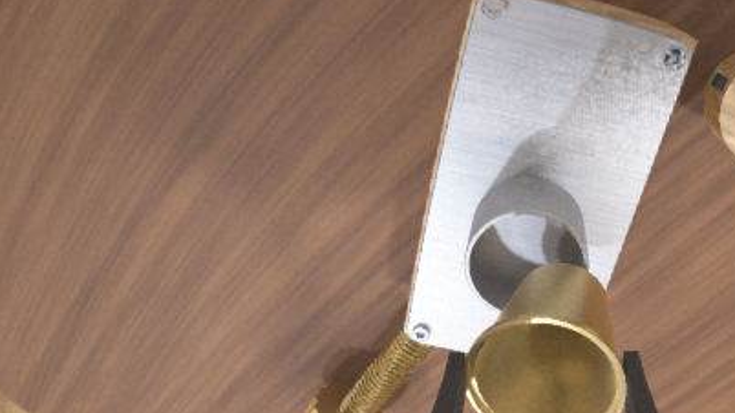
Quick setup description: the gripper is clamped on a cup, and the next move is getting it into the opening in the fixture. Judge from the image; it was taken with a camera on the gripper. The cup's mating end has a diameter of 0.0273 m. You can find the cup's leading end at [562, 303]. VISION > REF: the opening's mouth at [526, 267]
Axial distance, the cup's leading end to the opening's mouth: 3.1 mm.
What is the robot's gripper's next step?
Swing the cup's back end 8° right, pivoting on its leading end. Shift the cup 0.0104 m left and 0.0105 m closer to the camera. Then guide it straight in.
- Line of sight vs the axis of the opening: 29°
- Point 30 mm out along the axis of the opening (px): [524, 326]
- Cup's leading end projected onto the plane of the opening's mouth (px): [562, 298]
